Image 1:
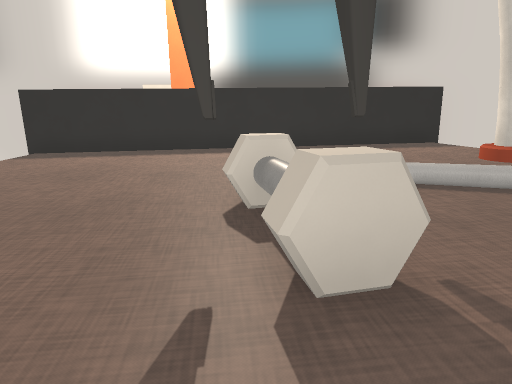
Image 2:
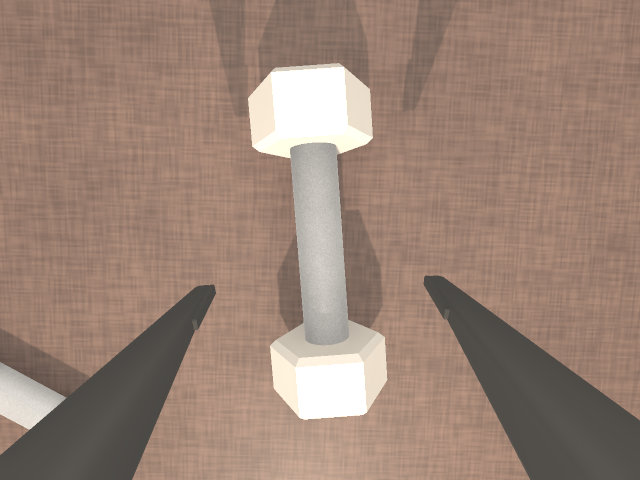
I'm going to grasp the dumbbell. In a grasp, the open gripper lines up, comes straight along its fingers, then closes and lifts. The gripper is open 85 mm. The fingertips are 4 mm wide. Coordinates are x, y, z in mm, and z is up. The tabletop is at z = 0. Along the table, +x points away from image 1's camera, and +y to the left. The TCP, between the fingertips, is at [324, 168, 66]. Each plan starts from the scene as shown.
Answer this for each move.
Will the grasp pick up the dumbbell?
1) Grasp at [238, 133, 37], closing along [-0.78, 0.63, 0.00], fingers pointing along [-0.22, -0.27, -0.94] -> No
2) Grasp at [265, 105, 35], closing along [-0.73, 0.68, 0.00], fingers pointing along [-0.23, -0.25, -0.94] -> No
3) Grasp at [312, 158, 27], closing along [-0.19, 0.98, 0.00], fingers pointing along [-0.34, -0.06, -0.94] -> Yes
